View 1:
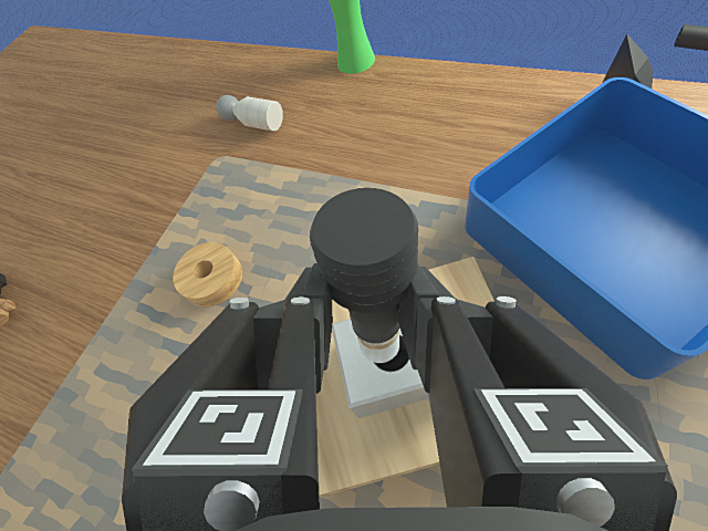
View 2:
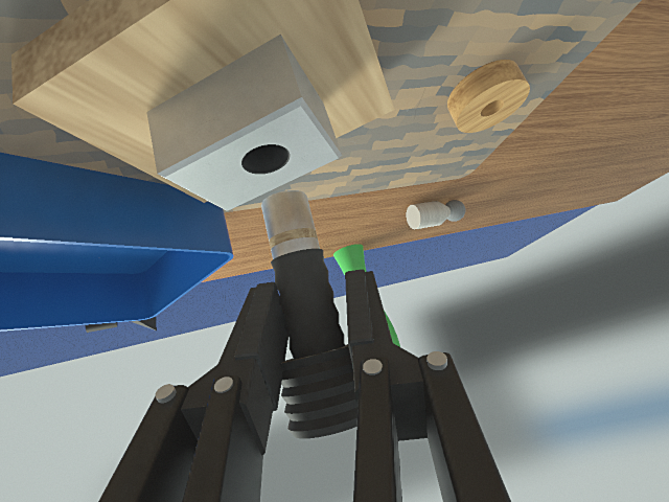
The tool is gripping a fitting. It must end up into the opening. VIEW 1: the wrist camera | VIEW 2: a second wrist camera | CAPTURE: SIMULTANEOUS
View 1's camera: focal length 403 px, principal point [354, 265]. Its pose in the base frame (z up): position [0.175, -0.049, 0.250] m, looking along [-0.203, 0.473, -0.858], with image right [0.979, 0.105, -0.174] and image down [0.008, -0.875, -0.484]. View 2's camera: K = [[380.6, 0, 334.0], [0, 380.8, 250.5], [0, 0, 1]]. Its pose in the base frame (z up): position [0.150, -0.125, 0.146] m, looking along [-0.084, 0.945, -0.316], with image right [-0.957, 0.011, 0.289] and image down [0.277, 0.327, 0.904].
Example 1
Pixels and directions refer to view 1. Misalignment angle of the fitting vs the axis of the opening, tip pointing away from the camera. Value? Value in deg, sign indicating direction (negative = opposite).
-5
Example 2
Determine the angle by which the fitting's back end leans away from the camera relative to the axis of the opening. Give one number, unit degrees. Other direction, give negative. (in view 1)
5
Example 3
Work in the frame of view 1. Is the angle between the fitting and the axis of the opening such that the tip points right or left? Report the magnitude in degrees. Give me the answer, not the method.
Left, 5°
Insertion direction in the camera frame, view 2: [-0.29, -0.90, 0.32]
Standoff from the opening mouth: 21 mm
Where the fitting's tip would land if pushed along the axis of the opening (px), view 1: [384, 358]
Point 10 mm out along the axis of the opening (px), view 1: [388, 345]
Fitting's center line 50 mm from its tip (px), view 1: [371, 284]
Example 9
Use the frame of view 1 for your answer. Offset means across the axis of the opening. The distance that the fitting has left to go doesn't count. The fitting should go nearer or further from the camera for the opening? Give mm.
Further, 2 mm.
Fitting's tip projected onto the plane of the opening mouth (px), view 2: [270, 153]
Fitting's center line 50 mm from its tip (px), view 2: [314, 329]
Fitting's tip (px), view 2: [284, 199]
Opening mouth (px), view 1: [390, 351]
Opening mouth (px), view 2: [266, 160]
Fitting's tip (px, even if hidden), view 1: [379, 344]
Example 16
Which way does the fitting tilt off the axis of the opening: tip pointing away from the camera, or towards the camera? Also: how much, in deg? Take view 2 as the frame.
Towards, 7°
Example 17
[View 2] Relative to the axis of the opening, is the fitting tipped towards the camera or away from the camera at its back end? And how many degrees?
Away, 7°
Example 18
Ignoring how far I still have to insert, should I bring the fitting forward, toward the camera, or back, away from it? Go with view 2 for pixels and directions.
I should bring it back.
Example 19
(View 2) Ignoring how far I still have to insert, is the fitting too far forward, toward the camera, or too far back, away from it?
It's too far forward.
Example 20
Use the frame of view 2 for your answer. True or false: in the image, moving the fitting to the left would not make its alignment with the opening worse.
True
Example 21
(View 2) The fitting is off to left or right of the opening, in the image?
Right
